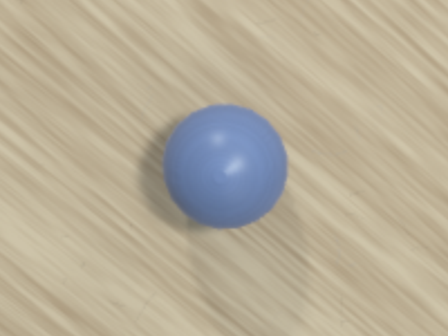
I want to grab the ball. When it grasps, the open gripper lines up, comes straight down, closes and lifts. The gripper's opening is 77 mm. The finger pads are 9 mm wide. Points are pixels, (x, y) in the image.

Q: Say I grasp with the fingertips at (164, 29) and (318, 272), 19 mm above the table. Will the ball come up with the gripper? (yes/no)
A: yes
